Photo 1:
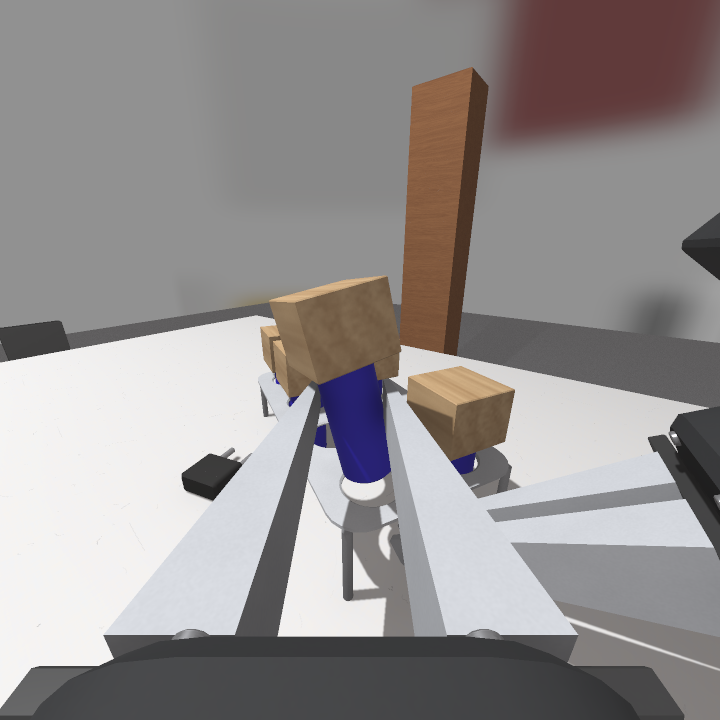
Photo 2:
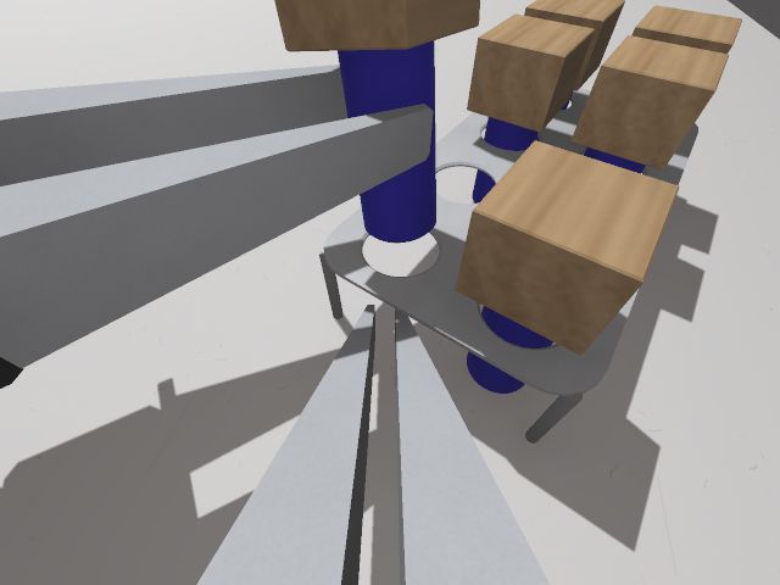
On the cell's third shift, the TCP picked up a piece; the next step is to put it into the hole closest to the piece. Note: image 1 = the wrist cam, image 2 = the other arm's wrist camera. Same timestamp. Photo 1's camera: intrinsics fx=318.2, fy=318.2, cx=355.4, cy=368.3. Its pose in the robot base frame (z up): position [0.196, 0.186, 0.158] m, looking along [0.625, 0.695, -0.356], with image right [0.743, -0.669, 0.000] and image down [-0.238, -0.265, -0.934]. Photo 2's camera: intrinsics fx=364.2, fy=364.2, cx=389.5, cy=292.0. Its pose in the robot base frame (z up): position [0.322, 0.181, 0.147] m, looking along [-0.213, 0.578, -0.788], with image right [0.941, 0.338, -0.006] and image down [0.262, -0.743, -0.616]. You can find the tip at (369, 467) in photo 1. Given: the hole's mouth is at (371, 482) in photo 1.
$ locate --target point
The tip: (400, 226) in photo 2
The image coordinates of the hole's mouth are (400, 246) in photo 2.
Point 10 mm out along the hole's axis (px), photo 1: (371, 466)
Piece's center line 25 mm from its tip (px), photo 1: (358, 425)
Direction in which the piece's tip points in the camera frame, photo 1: [0.22, 0.92, 0.33]
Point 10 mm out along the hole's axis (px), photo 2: (401, 227)
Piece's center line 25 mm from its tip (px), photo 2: (395, 161)
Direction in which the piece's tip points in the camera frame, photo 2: [0.09, 0.76, 0.64]
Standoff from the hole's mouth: 9 mm
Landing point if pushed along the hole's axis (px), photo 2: (400, 244)
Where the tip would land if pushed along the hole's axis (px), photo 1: (369, 482)
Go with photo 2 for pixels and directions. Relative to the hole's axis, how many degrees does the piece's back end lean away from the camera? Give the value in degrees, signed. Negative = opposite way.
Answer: 12
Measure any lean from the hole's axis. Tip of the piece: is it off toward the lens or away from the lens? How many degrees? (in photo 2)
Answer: Toward the lens, 12°
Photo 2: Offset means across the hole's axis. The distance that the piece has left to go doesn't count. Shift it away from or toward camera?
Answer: Toward
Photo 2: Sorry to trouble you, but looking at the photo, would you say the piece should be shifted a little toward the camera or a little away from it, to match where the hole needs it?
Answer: toward
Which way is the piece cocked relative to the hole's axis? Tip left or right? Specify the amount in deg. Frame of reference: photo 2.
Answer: 5 deg right
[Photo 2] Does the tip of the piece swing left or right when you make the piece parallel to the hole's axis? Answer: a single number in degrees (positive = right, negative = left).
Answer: -5
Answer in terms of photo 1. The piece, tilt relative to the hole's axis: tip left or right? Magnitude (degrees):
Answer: 13 deg right
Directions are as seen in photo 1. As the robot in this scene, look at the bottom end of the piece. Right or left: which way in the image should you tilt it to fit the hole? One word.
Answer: left
